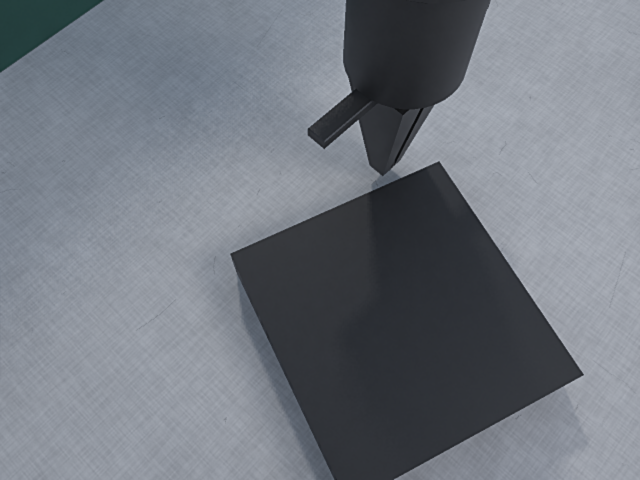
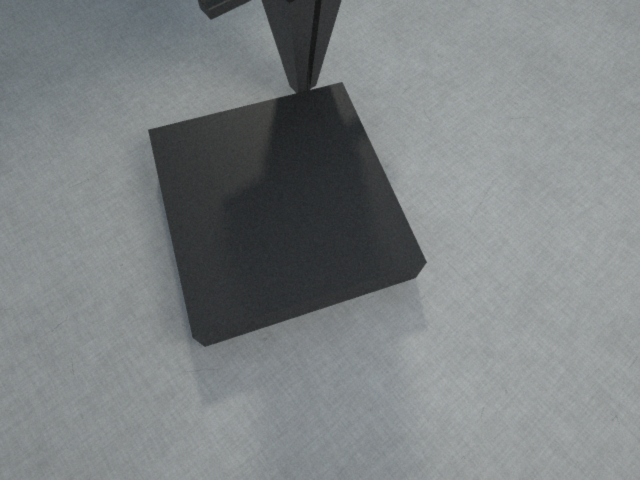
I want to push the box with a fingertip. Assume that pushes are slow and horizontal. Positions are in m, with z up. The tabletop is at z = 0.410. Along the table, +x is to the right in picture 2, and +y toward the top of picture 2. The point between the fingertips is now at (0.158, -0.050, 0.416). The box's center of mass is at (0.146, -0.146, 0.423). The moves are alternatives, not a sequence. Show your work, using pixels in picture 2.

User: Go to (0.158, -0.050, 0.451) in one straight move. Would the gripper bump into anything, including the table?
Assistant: Path of the gripper's tip: (303, 87) to (301, 46)
Height above the table: 0.006 m to 0.041 m
Nothing is in the way.
Answer: No.

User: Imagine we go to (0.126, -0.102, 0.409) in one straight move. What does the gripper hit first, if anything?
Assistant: Path of the gripper's tip: (303, 87) to (253, 154)
Height above the table: 0.006 m to -0.001 m
After 0.016 m, a finger hits the box at (283, 96).
Answer: The box
